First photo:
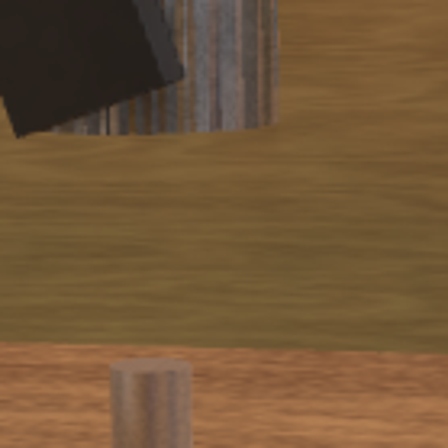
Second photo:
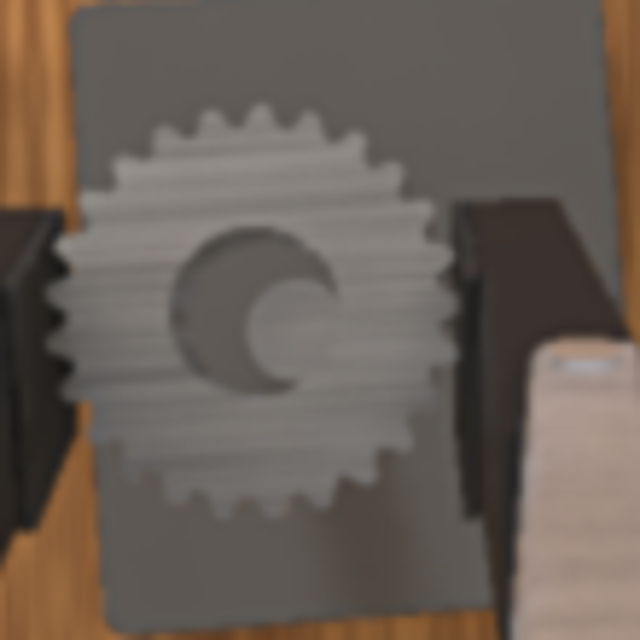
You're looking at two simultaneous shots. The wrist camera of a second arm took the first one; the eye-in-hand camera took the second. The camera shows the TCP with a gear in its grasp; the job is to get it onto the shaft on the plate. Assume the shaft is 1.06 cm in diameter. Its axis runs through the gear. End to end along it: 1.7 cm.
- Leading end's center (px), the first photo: (149, 124)
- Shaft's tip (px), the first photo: (150, 364)
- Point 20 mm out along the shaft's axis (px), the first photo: (146, 211)
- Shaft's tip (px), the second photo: (298, 330)
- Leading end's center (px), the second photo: (267, 319)
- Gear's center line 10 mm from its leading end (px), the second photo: (260, 314)
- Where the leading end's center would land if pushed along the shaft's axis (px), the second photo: (286, 328)
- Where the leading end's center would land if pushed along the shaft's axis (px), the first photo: (154, 363)
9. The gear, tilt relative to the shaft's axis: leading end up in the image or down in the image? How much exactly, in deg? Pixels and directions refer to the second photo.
0°
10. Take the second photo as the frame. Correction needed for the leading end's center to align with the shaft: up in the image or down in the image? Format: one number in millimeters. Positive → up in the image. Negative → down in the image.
-0.2
